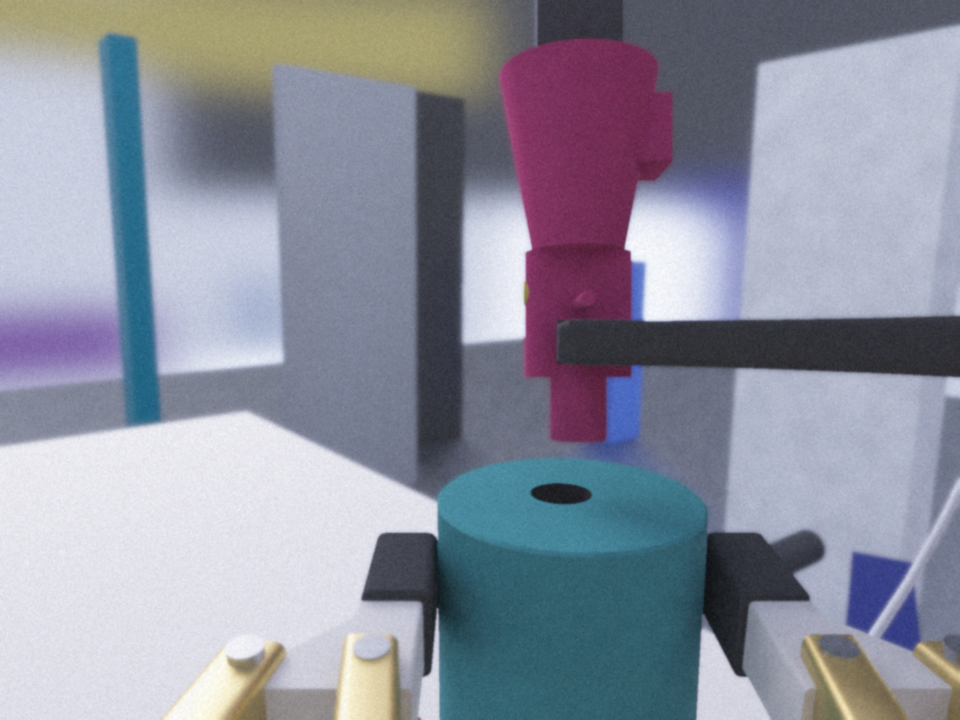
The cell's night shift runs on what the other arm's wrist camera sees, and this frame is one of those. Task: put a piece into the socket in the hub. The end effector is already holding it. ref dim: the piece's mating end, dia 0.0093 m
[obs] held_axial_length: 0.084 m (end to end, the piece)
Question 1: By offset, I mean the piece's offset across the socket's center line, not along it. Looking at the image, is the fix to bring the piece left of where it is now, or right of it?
The fix is to bring it left.
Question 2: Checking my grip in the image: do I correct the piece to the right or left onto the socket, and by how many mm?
Left, 2.6 mm
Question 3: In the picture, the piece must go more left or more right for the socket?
More left
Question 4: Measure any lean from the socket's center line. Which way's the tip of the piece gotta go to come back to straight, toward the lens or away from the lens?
Away
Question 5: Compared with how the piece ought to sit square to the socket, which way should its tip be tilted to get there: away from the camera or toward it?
Away from the camera
